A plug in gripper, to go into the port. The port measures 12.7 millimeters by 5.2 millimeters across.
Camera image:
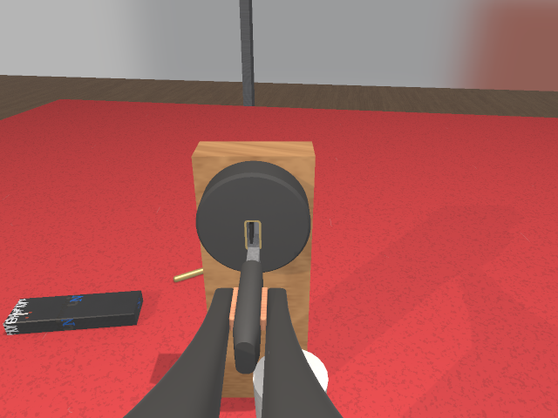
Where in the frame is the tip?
(254, 259)
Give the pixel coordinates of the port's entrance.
(252, 235)
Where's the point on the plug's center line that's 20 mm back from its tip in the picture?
(251, 292)
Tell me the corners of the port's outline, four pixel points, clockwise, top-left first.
(246, 222), (258, 222), (259, 247), (247, 247)
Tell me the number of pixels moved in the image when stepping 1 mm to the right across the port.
2.4
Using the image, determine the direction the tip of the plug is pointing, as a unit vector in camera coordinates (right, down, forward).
[0.00, -0.46, 0.89]
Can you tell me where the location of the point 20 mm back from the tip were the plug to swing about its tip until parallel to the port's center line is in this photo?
(251, 292)
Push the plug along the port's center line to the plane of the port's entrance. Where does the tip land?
(256, 238)
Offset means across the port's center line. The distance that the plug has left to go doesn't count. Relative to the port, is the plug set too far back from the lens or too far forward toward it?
Too far back from the lens, 1.3 mm.
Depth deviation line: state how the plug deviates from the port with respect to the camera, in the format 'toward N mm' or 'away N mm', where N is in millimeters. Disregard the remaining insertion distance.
away 1.3 mm
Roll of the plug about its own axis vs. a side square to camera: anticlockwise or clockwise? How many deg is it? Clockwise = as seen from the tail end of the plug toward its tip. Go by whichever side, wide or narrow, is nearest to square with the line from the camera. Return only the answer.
6° anticlockwise
